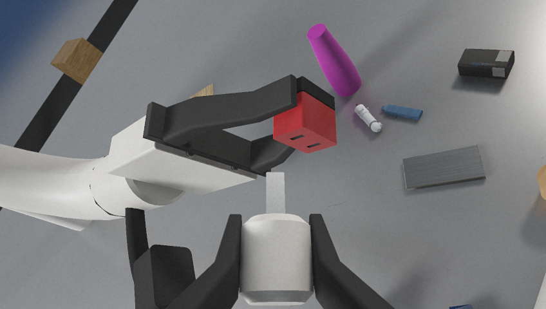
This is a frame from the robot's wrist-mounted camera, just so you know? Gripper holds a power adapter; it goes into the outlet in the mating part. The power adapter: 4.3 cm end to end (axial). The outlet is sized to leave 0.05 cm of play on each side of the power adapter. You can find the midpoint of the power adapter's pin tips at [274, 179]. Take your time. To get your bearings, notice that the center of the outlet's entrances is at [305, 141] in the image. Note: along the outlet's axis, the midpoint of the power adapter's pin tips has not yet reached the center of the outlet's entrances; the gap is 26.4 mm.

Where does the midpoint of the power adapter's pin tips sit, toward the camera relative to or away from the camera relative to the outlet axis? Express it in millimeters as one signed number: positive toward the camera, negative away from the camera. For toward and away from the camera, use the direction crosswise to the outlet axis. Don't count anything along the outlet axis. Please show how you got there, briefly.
Tip at [274, 179], outlet at [305, 141]
Gap along the axis ≈ 26.4 mm
Pushed straight in, it lands at [275, 115]
Its miss has a component of 26.2 px toward the camera
Scale that way ≈ 0.97 px/mm
Offset = 26.2 / 0.97 = 27.0 mm
=> 27.0

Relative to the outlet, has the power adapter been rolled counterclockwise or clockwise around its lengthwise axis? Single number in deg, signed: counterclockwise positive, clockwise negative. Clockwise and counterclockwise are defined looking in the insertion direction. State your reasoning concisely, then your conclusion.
Across its tip, its midline runs from [266, 179] to [283, 179]
Matched to the outlet, that would run from [268, 181] to [281, 176]
So it's rolled about 44° clockwise
=> -44

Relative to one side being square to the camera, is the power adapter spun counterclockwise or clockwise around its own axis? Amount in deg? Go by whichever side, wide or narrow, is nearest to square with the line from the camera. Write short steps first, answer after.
Across its tip, its midline runs from [266, 179] to [283, 179]
Square to the camera, that would run from [266, 179] to [283, 178]
So it's rolled about 2° clockwise
=> clockwise, 2°

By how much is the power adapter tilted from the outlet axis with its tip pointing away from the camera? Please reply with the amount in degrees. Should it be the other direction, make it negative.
5
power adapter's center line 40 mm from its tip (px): [276, 294]
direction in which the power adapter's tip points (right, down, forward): [-0.01, -0.90, 0.44]
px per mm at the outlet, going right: 2.1
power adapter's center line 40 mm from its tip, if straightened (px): [273, 295]
